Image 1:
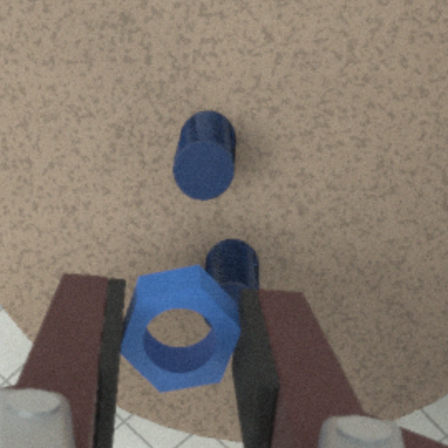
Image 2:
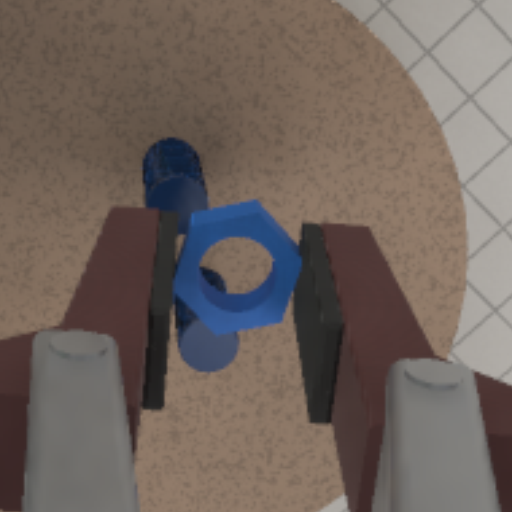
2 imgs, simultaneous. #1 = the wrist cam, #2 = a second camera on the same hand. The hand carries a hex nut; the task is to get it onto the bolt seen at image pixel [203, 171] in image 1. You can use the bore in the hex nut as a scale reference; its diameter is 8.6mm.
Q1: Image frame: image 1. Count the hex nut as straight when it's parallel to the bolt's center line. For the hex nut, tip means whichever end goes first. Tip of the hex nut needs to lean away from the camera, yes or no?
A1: Yes
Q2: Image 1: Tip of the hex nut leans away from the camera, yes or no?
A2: No
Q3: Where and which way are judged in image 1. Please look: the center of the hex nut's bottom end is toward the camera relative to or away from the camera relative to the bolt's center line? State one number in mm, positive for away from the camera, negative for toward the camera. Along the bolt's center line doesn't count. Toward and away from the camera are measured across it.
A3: 16
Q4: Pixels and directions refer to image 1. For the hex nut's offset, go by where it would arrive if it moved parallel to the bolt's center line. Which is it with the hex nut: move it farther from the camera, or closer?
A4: Move it closer to the camera, 16 mm.
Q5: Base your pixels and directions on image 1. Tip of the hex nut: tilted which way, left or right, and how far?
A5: 4° to the left
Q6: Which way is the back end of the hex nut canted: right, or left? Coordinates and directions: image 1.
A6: It's canted right.
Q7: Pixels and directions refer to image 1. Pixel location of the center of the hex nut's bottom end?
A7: (179, 316)
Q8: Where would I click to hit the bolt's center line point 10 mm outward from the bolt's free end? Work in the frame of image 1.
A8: (200, 192)
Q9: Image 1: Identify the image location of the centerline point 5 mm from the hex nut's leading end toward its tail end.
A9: (179, 334)
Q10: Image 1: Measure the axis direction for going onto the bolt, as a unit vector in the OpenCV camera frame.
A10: [0.11, -0.38, 0.92]
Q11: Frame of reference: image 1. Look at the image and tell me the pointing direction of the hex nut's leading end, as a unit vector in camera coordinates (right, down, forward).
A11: [0.04, -0.45, 0.89]
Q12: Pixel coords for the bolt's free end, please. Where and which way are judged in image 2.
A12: (208, 345)
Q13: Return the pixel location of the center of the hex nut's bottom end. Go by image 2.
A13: (235, 258)
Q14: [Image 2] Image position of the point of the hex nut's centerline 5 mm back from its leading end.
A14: (236, 270)
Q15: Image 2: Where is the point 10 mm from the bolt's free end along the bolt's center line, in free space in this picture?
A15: (214, 379)
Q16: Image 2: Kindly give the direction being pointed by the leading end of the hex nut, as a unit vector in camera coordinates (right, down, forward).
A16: [0.03, -0.28, 0.96]
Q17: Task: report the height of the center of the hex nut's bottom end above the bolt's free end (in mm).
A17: 11 mm
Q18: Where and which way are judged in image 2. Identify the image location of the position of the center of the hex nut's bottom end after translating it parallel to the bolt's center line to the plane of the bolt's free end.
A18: (227, 229)
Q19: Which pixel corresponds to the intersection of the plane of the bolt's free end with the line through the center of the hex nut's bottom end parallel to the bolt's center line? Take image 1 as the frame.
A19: (183, 286)
